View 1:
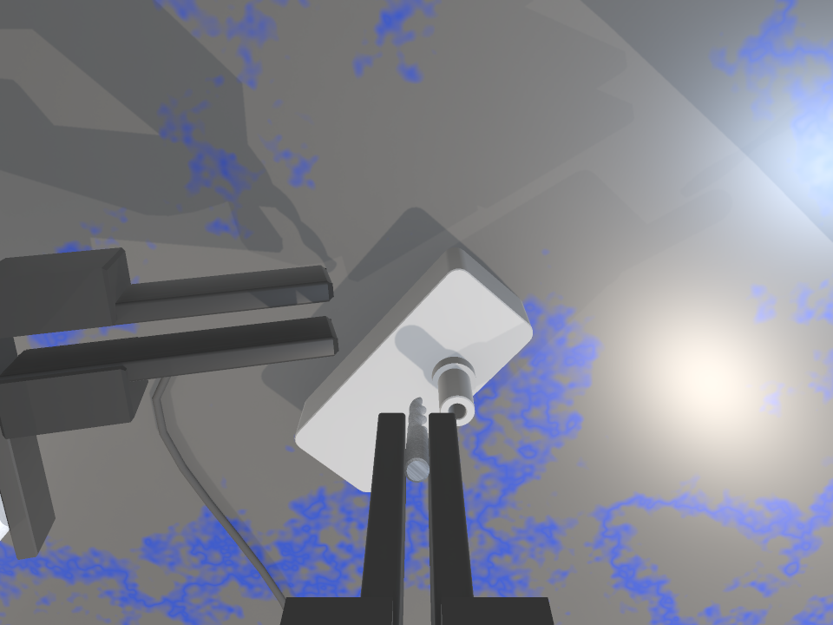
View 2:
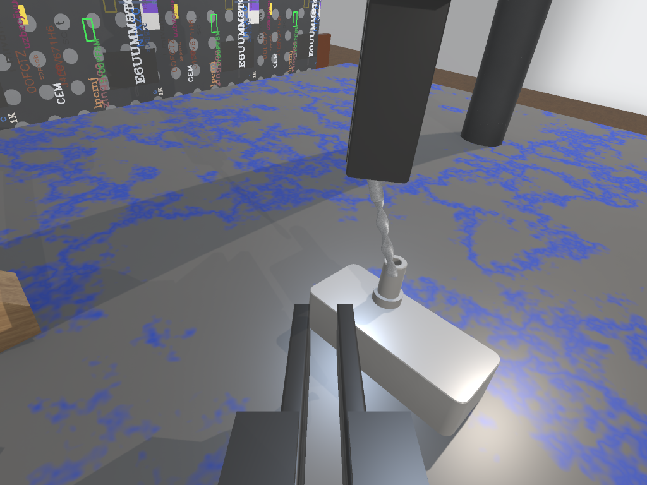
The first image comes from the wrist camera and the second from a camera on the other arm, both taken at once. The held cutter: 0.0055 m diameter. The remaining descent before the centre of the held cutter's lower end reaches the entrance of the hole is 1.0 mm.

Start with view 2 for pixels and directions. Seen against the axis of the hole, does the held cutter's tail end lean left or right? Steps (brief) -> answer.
Leading end at (392, 275)
30 mm back along its center line: (381, 221)
If it were straight, that would be at (405, 220)
The difference has a component of 22.9 px left
At about 2.41 px/mm, that's 22.9 / 2.41 = 9.5 mm
Its tail end leans asin(9.5 / 30) = 18° that way, so its leading end points right
So: Left
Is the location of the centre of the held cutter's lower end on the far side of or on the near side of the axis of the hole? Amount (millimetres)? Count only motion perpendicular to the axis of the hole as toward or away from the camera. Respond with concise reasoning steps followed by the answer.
View 2: leading end at (392, 275), hole at (395, 261)
View 1: leading end at (417, 405), hole at (457, 411)
Let g be the gap along the axis, d the offset away from view 2's camera, and s the offset to the right in view 2
s ≈ 0.0 mm
In view 2 it looks -6.7 mm out along the axis: 0.82 g + 0.58 d = -6.7
In view 1 it looks -12.3 mm across the axis (right is positive): 0.94 d - 0.33 s = -12.3
Solving: g = 1.1 mm, d = -13.1 mm
So: Near side, 13.1 mm
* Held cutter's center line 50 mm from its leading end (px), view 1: (417, 443)
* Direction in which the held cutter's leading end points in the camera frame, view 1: [0.00, -0.05, 1.00]
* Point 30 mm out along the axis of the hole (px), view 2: (408, 208)
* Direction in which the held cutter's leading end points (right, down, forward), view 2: [0.24, 0.81, 0.54]
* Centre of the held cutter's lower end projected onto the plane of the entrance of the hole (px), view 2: (391, 277)
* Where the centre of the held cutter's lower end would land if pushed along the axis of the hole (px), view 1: (417, 403)
